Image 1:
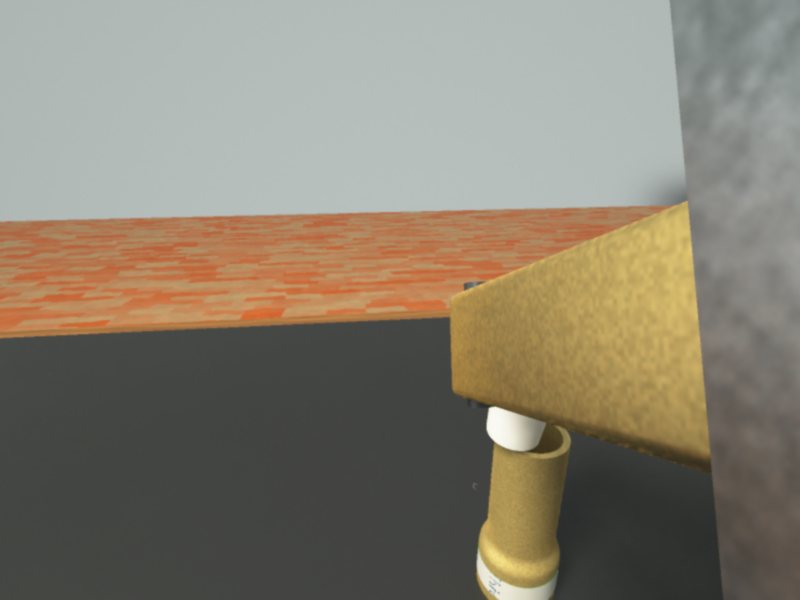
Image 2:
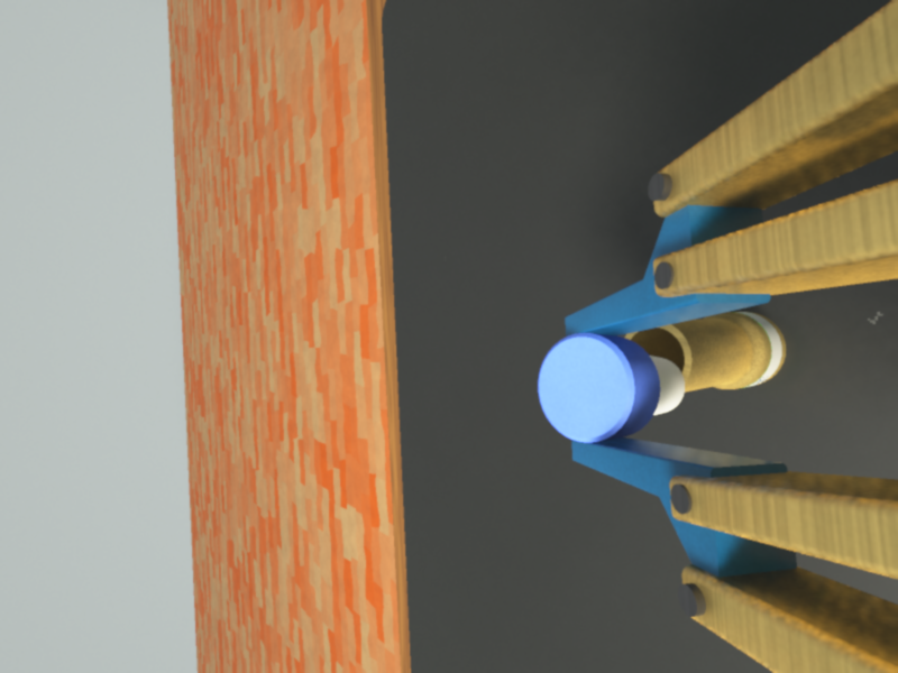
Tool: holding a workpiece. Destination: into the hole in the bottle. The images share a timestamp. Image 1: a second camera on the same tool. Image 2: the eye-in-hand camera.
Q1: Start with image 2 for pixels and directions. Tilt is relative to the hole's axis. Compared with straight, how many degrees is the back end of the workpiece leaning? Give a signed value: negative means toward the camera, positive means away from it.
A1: -6°
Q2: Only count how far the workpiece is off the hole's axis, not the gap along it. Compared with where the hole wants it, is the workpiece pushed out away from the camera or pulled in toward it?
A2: Pulled in
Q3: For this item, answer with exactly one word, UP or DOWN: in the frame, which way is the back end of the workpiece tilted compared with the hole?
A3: UP
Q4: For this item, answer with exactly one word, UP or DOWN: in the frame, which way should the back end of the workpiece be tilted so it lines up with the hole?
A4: DOWN
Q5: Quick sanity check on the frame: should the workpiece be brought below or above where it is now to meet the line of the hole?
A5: Above
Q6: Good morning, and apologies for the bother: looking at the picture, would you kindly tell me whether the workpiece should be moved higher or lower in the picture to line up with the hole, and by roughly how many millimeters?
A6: Higher, by 7.7 mm
